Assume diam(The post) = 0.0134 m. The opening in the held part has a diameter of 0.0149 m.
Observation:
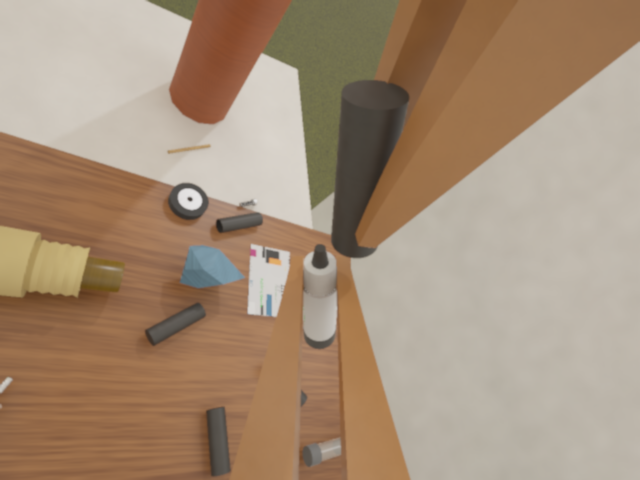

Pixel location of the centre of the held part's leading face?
[354, 241]

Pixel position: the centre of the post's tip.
[320, 247]

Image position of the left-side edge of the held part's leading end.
[330, 239]

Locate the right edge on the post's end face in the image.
[325, 248]

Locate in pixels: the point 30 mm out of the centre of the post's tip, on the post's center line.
[320, 180]

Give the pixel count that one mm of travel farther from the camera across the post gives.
2.0

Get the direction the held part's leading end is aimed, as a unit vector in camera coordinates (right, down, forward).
[-0.03, 0.70, 0.72]

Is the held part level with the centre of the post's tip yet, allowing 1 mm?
Yes

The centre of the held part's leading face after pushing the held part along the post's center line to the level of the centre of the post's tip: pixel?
[354, 242]

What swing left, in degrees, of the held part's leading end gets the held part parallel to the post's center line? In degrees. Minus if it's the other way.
-1

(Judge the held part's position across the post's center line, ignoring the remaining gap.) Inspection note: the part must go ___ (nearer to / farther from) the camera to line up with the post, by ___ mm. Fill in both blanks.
Nearer to, 3.8 mm

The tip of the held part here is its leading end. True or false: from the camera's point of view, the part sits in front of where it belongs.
False
